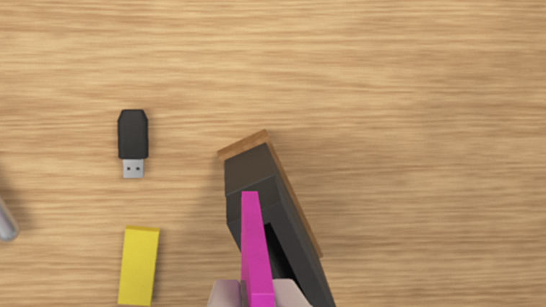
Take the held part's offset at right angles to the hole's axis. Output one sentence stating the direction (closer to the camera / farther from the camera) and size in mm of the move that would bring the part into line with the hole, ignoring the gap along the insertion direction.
Move it 20 mm farther from the camera.
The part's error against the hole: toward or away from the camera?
Toward
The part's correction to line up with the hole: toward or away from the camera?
Away
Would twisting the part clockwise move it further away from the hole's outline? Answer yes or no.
Yes
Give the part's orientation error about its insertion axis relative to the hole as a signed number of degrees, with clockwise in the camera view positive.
25°
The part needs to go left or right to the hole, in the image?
Right
